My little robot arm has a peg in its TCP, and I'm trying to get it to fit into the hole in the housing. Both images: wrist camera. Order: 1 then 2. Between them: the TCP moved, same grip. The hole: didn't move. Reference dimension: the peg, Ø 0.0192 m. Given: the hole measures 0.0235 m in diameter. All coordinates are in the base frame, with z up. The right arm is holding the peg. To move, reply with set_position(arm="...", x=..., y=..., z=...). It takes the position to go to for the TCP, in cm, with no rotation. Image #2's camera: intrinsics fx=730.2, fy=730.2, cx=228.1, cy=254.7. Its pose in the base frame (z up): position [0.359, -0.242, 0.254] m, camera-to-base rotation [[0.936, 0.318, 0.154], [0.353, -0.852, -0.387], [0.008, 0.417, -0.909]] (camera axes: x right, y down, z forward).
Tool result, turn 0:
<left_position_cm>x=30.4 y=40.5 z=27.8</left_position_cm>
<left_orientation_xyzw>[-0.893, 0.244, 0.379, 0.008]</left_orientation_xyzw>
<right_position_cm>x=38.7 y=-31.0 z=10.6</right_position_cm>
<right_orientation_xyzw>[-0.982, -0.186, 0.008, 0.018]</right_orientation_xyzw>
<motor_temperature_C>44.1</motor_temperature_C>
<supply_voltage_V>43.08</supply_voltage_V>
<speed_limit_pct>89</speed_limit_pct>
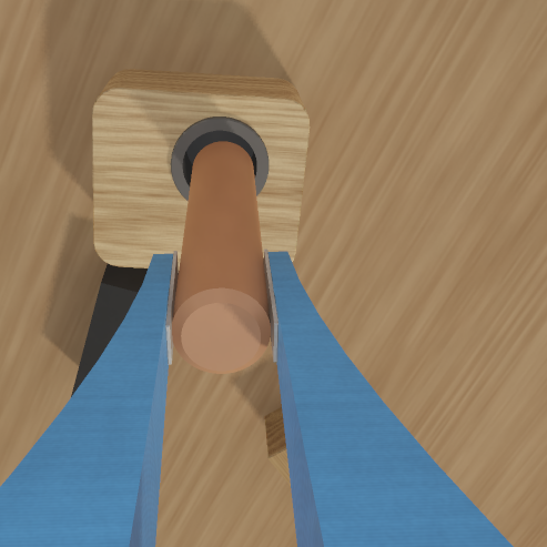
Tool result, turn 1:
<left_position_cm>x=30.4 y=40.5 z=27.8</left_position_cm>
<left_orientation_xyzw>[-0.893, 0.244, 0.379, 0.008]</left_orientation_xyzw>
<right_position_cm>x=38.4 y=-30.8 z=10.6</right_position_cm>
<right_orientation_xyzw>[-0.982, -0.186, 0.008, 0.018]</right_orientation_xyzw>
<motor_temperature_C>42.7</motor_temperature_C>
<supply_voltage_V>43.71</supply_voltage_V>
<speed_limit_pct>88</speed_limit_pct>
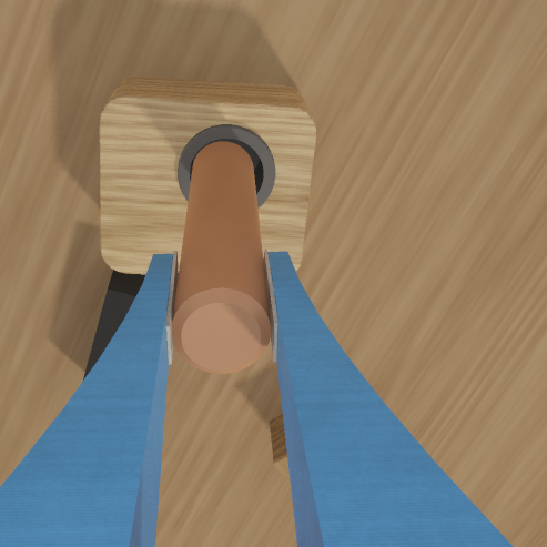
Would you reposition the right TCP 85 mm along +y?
set_position(arm="right", x=38.4, y=-22.3, z=10.6)
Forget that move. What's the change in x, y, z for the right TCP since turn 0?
x=-0.3 y=0.2 z=0.0
